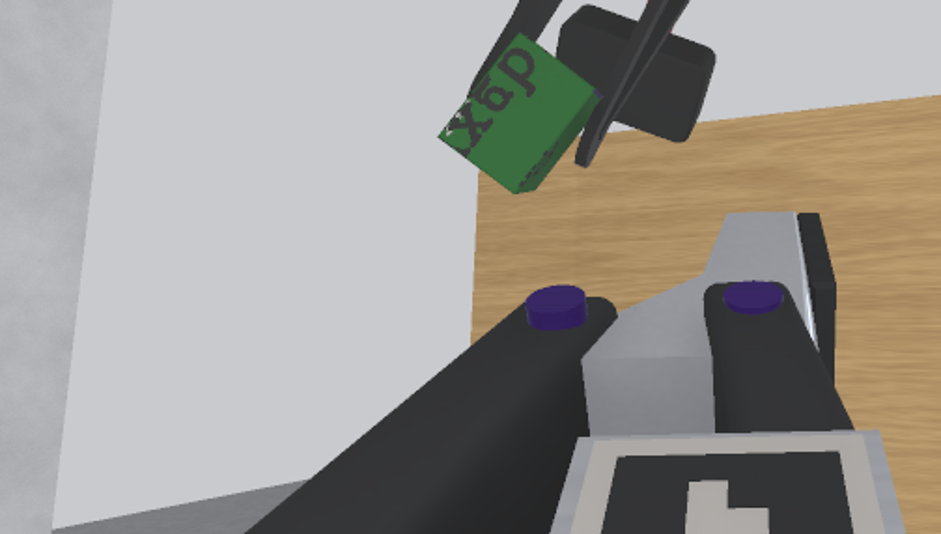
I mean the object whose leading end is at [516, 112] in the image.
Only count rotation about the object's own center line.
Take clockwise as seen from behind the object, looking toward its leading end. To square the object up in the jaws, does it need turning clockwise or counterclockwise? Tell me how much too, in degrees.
Clockwise, 16°

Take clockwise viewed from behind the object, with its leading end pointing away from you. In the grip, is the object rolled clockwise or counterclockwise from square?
Counterclockwise

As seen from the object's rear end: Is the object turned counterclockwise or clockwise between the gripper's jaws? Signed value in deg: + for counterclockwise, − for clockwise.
16
